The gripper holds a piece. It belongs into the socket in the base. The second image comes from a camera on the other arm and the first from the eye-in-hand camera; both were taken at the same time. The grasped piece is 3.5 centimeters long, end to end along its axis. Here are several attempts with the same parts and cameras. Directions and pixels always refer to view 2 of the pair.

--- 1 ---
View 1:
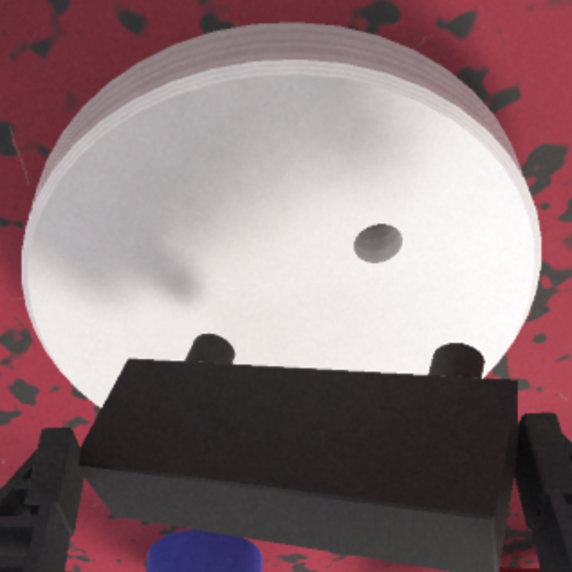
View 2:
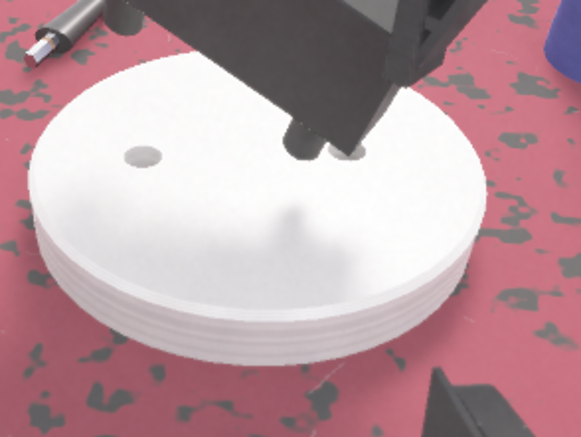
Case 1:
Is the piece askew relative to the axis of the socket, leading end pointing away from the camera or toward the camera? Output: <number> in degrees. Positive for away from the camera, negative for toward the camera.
10
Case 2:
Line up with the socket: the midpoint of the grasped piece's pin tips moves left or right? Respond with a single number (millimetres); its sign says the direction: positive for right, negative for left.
8.1
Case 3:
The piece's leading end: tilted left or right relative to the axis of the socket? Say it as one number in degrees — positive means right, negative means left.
-16
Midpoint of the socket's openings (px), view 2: (245, 153)
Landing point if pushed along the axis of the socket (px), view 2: (208, 153)

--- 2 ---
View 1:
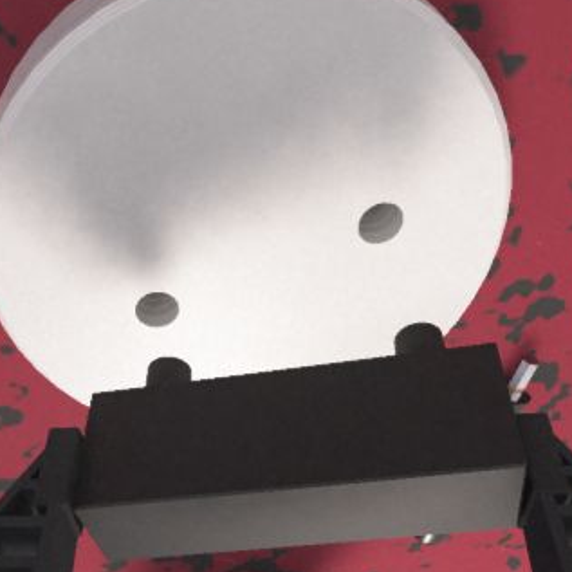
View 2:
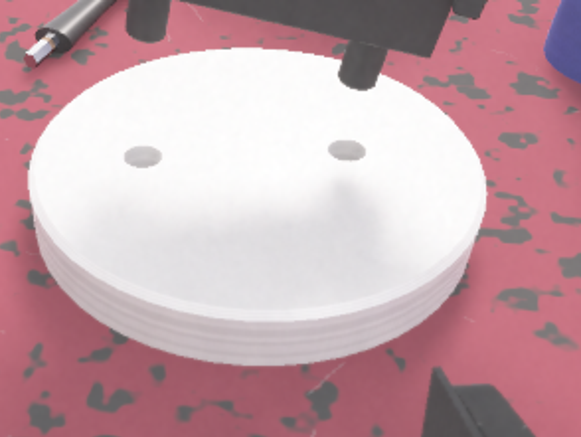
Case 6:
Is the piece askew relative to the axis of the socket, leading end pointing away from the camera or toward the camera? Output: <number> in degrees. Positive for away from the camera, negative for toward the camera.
-2
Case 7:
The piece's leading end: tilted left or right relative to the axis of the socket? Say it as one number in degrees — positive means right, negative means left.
-10
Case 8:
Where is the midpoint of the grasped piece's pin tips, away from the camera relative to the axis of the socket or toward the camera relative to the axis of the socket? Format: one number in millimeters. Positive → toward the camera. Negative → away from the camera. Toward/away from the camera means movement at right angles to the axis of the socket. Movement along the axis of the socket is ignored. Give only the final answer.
-6.6
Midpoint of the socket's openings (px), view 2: (245, 153)
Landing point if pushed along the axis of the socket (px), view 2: (245, 136)

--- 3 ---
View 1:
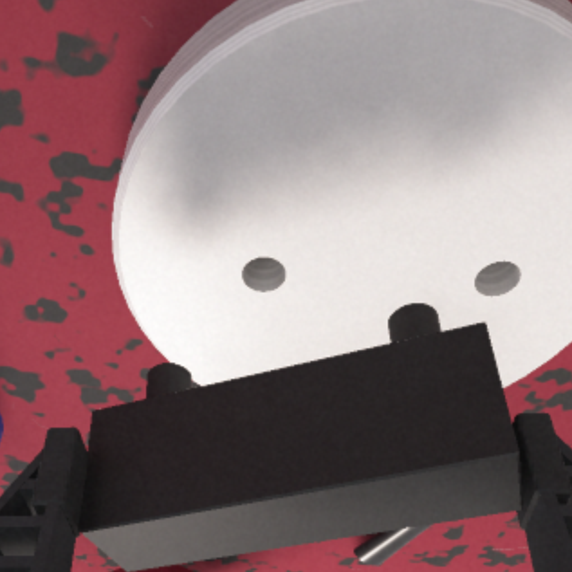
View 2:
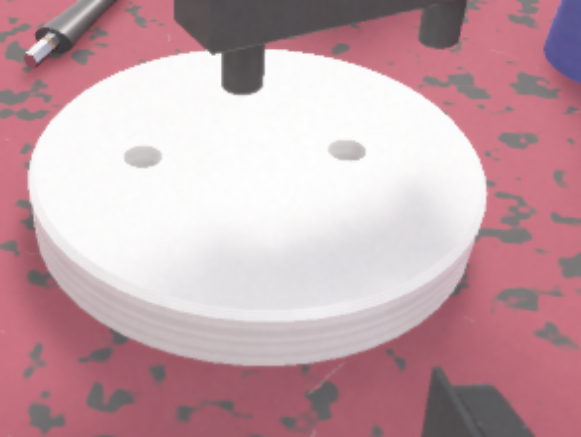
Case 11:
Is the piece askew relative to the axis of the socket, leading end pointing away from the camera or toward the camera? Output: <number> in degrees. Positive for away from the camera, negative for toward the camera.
-4
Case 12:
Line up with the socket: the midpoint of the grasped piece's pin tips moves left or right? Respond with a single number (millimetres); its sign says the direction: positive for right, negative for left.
-18.3
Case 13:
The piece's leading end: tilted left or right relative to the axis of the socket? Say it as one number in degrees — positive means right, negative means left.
3
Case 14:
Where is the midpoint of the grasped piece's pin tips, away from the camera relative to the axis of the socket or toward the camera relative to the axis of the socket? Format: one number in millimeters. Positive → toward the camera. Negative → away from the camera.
-4.2
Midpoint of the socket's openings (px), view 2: (245, 153)
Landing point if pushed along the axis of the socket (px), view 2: (329, 149)

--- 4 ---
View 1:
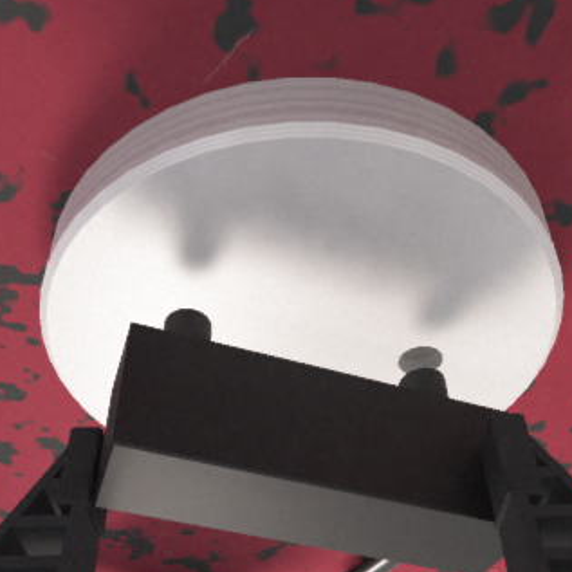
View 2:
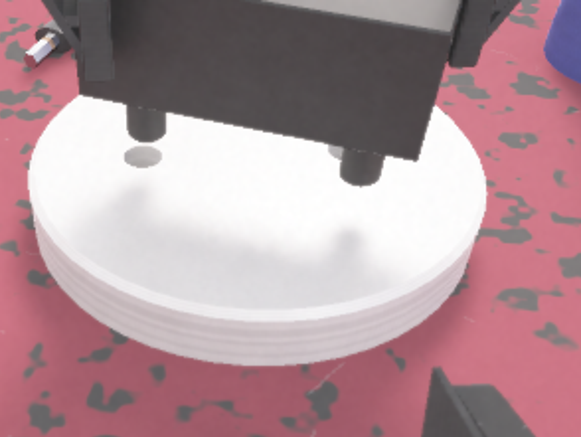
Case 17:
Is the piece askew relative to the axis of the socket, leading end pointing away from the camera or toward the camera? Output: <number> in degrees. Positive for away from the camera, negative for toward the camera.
3
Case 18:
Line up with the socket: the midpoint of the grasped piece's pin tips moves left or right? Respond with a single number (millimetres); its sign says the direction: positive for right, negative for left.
-1.1
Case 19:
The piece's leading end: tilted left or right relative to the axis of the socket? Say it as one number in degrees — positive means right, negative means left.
0
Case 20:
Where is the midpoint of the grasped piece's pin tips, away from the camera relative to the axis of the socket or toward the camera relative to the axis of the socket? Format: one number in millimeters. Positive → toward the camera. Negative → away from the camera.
11.8
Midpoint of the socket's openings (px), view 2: (245, 153)
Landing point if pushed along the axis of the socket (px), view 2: (248, 185)

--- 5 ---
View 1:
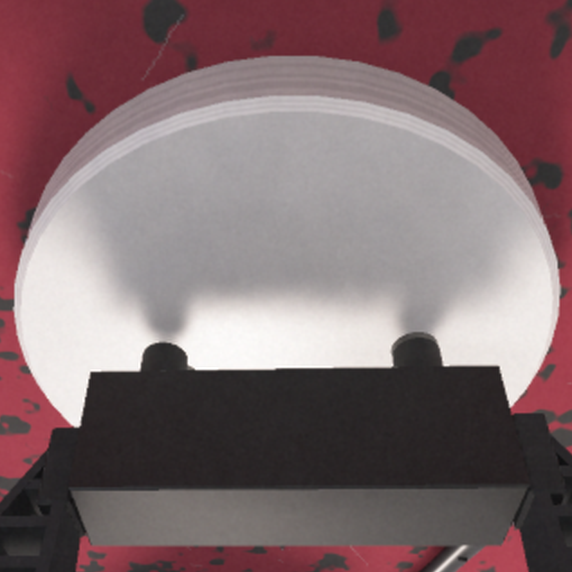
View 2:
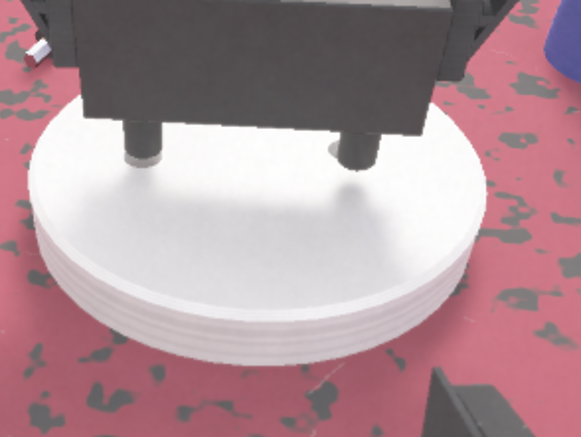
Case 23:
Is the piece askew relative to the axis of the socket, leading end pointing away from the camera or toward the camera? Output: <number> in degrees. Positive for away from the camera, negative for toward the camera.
0
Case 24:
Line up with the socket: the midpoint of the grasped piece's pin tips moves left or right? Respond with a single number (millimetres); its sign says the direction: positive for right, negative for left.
-0.8
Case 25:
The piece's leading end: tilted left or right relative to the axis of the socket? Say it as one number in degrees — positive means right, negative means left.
0
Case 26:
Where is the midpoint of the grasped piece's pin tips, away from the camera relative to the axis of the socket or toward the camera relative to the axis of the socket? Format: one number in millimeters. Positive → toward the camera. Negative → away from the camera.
6.3
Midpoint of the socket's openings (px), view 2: (245, 153)
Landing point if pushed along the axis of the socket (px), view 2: (247, 170)

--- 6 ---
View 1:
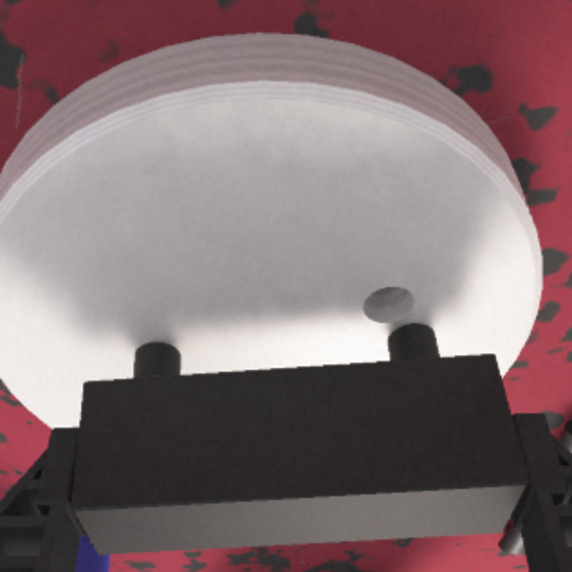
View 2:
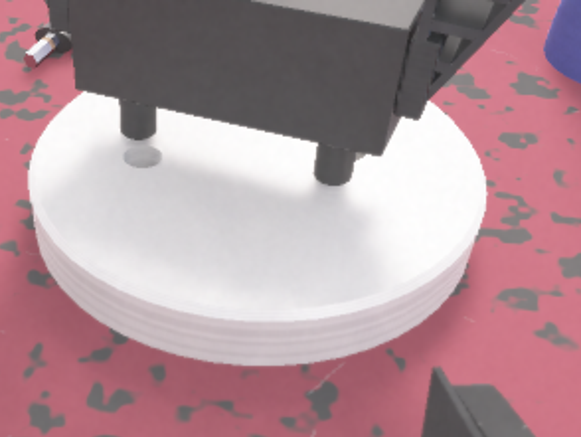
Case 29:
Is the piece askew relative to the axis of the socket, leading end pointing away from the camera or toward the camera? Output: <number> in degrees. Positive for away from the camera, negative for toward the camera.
-2
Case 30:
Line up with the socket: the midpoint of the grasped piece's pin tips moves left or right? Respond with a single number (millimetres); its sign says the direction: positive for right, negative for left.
2.8
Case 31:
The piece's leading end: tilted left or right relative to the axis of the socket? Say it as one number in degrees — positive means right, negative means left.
0
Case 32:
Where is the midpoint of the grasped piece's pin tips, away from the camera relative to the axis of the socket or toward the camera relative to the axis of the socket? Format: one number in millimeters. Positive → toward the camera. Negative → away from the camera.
1.5
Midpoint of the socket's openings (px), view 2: (245, 153)
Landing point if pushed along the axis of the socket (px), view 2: (232, 156)
